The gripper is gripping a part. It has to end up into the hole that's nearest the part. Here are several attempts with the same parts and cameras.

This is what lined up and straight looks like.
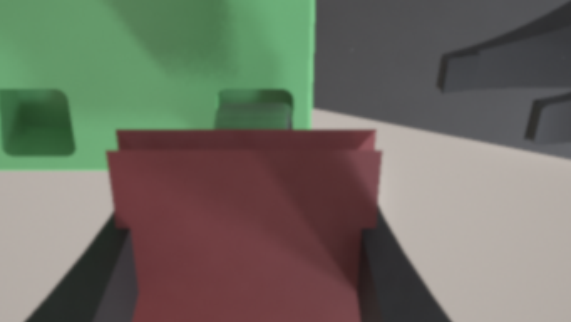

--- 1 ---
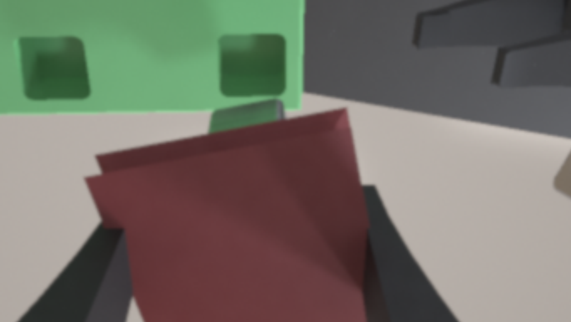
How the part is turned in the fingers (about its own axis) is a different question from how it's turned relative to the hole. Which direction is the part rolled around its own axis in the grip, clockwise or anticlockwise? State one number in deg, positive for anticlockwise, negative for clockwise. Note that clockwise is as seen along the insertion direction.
12
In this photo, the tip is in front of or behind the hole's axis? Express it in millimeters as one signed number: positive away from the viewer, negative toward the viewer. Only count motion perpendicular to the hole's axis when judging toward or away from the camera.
6.3
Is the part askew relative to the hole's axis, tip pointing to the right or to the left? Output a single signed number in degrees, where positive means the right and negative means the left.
2
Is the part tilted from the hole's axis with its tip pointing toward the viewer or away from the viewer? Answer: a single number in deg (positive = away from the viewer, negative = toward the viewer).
0
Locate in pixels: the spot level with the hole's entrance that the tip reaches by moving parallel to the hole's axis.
(253, 82)

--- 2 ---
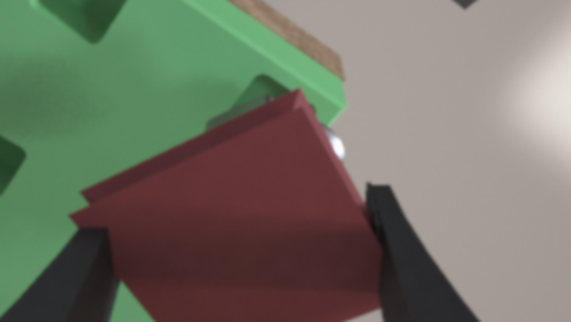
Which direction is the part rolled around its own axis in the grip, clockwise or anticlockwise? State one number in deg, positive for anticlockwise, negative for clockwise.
28
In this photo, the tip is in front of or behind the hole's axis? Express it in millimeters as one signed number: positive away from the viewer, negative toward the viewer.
-1.0
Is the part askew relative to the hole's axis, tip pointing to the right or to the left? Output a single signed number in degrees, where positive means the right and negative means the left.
0
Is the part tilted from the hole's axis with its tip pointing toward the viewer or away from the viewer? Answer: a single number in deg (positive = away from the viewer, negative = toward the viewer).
0
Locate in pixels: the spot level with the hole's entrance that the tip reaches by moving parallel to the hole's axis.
(254, 114)

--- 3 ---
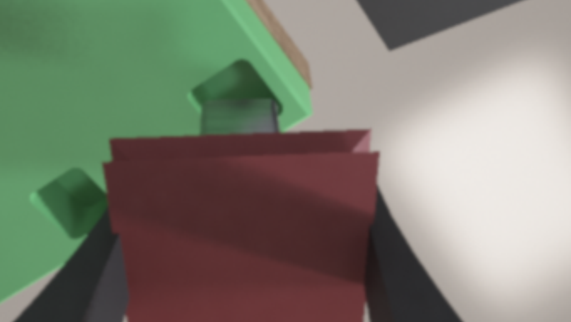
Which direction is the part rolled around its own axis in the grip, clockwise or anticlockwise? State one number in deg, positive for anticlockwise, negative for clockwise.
0
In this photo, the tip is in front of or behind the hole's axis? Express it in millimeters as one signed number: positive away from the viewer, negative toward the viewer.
1.5
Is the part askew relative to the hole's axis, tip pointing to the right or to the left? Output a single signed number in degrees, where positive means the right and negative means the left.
-3
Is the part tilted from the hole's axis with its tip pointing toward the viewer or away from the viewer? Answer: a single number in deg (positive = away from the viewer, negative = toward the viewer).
-1
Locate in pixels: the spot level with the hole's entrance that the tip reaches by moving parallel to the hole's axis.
(241, 107)

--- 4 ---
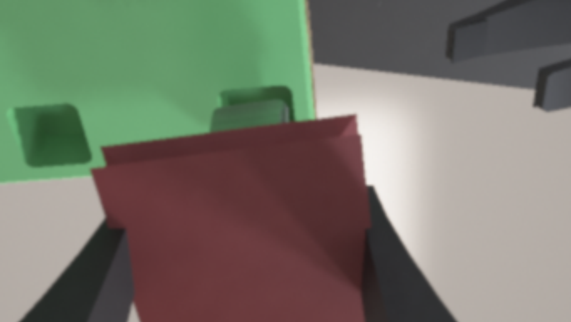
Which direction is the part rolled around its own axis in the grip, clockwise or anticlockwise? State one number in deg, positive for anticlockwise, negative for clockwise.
8
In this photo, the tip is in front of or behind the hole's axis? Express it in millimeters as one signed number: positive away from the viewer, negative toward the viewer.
-2.8
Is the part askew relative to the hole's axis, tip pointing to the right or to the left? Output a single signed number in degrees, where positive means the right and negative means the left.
-1
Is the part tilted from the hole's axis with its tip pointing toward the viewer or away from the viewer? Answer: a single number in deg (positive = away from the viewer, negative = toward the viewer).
4
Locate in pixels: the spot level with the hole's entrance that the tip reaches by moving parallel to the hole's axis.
(256, 112)

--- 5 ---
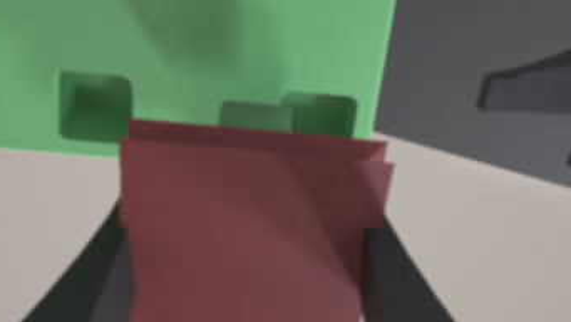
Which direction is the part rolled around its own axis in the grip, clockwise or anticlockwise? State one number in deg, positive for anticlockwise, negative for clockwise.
-6
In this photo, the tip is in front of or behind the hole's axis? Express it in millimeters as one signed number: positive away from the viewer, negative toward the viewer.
-1.6
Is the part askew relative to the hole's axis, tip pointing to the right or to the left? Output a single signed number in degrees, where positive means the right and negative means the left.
-1
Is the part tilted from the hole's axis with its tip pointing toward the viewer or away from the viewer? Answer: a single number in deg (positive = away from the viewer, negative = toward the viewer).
0
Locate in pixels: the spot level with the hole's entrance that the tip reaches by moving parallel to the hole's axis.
(255, 123)

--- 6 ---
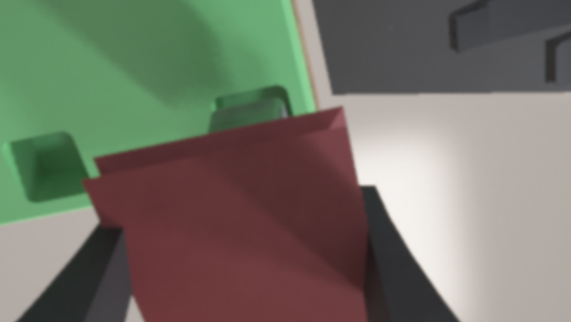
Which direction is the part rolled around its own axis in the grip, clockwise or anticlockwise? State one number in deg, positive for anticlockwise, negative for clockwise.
13
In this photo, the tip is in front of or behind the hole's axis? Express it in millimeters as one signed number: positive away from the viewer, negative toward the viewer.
0.3
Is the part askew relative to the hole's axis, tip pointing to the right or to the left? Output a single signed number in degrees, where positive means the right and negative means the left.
0
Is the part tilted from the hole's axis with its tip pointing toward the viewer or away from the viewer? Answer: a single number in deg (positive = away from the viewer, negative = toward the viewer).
0
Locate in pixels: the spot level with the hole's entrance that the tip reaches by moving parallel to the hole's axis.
(254, 125)

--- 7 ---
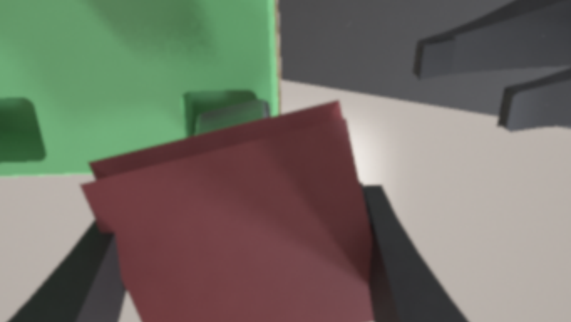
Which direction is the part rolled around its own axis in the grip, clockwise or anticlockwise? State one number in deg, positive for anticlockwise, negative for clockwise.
14
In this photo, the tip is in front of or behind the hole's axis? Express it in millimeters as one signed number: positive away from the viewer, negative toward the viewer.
-1.3
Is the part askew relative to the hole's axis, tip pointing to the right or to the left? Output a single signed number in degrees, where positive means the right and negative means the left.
-4
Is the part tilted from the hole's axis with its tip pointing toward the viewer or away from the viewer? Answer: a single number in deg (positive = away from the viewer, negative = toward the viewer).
4
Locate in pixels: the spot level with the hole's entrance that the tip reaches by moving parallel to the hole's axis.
(241, 122)
